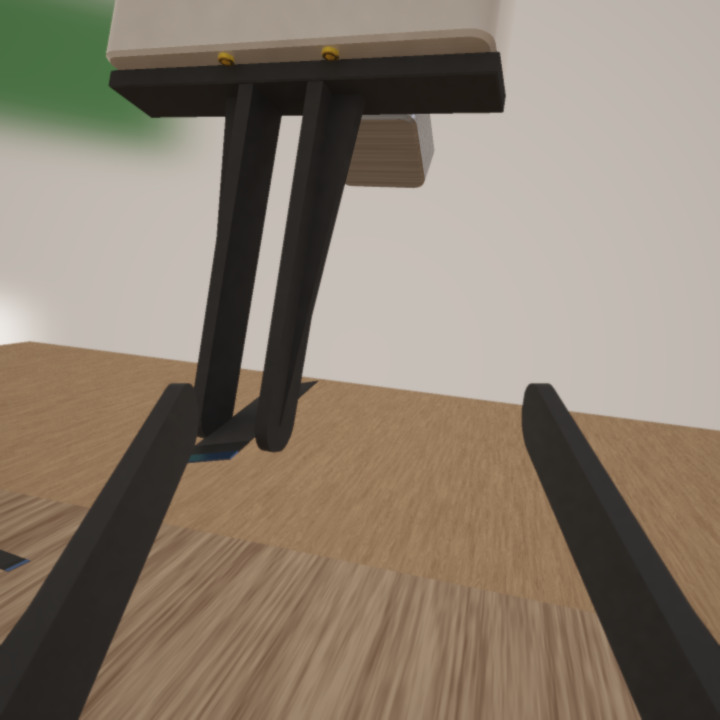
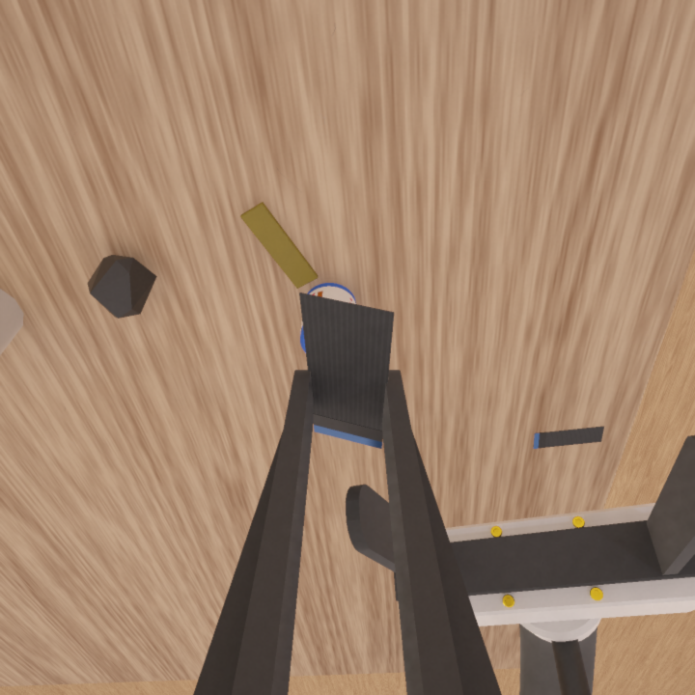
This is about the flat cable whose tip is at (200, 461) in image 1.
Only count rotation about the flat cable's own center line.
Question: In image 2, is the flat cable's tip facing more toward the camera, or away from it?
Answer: away
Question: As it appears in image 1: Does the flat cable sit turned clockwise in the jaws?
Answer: no
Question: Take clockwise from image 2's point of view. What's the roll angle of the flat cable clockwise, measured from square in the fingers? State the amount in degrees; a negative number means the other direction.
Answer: 16
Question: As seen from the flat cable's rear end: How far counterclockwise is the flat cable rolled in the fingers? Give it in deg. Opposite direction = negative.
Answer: -16
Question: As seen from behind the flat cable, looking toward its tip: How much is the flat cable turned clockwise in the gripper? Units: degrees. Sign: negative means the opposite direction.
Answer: 16
